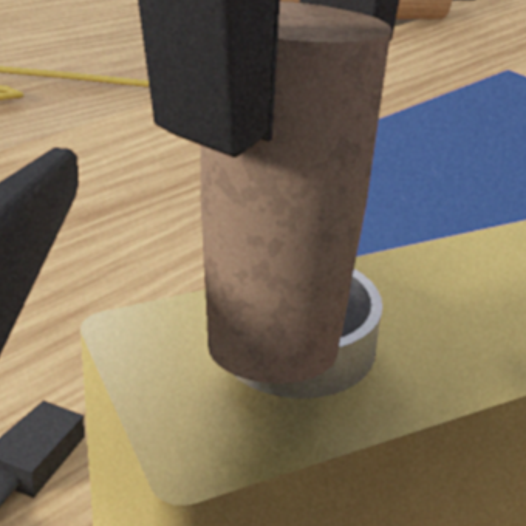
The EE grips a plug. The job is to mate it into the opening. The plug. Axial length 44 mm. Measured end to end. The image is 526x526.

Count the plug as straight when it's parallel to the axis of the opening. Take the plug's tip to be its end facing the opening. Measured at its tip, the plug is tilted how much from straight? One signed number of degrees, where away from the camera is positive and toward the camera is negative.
-8°
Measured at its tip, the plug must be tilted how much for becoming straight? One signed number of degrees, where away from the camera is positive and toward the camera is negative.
+8°
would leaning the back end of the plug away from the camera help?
no
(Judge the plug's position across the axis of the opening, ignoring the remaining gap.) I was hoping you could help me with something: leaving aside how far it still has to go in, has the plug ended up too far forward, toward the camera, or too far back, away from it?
forward
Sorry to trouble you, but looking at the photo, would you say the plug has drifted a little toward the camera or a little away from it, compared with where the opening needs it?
toward
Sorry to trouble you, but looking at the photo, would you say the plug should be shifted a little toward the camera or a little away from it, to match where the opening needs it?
away
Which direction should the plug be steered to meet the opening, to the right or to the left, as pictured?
It should be steered to the right.
